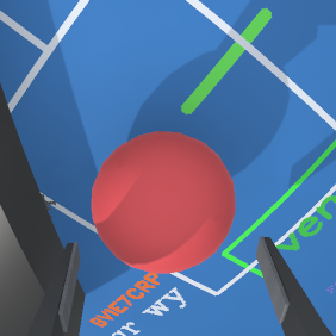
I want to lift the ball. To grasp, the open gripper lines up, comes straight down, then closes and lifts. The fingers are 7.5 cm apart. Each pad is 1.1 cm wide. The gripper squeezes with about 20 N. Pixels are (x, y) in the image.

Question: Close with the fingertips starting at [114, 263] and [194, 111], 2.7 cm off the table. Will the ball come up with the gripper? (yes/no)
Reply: yes
